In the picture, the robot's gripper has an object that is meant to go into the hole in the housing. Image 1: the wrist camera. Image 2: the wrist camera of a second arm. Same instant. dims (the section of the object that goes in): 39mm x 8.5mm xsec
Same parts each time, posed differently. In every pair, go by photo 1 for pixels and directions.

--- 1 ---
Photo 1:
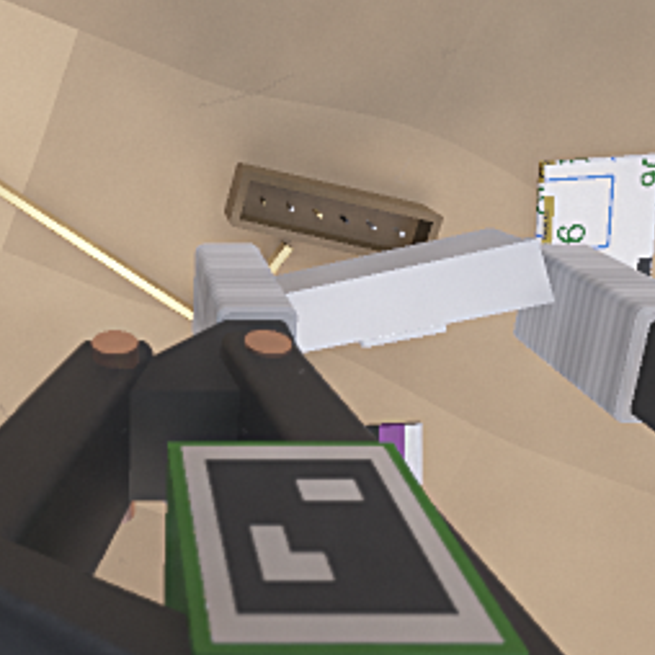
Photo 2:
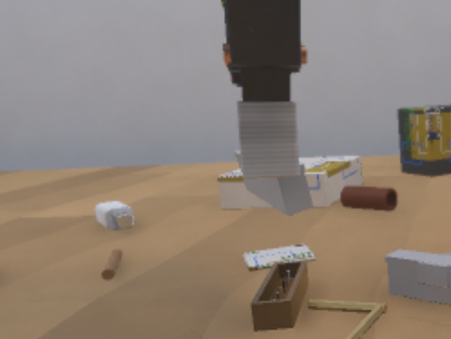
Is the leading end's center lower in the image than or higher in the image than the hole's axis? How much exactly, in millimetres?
1.7 mm lower
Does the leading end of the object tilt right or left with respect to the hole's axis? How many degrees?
8° right
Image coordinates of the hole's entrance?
[335, 220]

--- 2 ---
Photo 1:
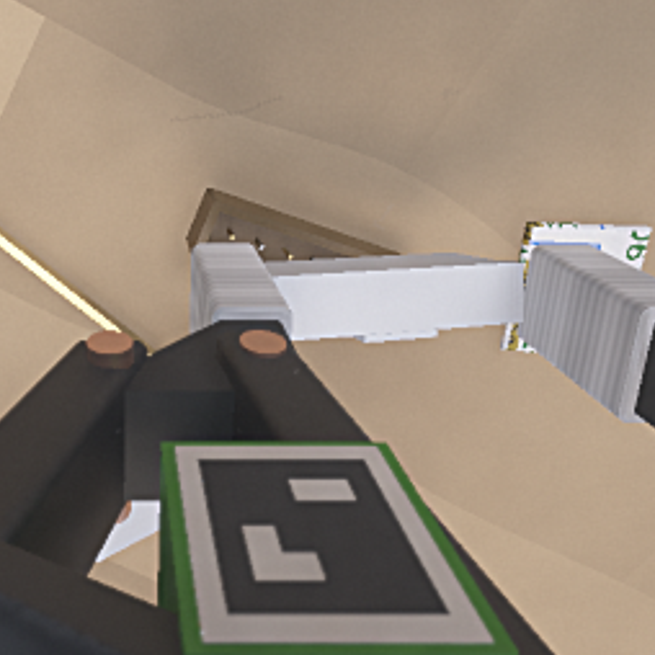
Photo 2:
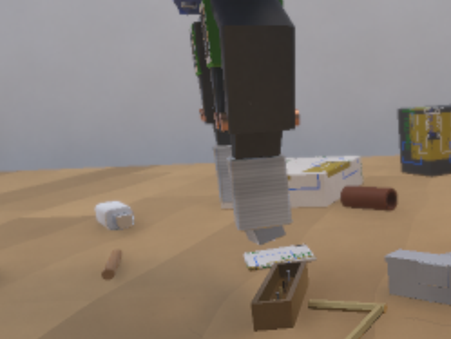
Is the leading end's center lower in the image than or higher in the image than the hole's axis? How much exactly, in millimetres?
3.2 mm higher
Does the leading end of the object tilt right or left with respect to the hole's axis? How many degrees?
11° left
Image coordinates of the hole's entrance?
[306, 265]
